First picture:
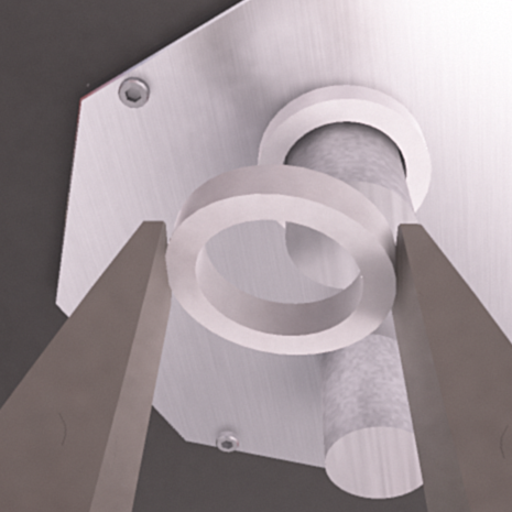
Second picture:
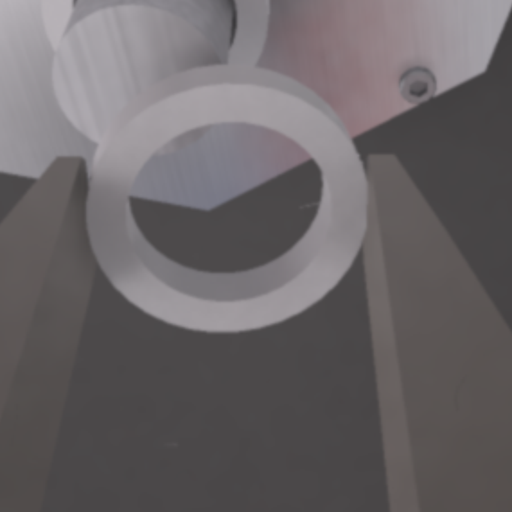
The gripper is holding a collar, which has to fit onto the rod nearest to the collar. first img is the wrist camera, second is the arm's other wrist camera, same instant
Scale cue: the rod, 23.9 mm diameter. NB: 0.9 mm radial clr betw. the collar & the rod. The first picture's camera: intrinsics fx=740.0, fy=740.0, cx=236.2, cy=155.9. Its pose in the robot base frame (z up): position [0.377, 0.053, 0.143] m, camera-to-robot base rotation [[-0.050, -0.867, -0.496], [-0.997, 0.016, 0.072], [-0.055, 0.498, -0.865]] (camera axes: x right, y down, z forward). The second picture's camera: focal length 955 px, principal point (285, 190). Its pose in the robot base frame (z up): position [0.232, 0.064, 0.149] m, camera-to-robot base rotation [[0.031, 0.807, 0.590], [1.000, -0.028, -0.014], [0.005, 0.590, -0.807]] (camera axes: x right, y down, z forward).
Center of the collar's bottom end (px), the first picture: (283, 249)
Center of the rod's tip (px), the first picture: (351, 237)
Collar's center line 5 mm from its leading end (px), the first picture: (279, 272)
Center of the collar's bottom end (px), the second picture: (226, 190)
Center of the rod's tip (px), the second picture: (139, 84)
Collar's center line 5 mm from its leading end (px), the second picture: (229, 209)
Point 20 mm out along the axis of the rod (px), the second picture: (119, 167)
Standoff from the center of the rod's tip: 14.3 mm
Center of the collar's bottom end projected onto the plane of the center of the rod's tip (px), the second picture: (231, 131)
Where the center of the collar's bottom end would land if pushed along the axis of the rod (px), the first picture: (283, 200)
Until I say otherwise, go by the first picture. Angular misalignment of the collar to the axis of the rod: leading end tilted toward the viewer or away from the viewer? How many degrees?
8° toward
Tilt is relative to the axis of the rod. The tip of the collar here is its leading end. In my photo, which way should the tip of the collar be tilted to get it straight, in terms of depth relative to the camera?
Away from the camera
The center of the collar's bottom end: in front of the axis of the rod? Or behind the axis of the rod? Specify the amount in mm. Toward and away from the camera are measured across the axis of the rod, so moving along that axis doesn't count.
8.9 mm in front
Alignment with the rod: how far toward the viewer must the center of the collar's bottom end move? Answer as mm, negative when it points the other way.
-8.9
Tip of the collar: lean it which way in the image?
Left
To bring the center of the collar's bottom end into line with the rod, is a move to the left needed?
No
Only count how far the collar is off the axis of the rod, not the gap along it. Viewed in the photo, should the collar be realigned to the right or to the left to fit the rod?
Right
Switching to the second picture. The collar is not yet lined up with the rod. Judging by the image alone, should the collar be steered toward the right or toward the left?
Toward the left
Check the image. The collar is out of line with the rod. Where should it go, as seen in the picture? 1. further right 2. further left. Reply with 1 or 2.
2
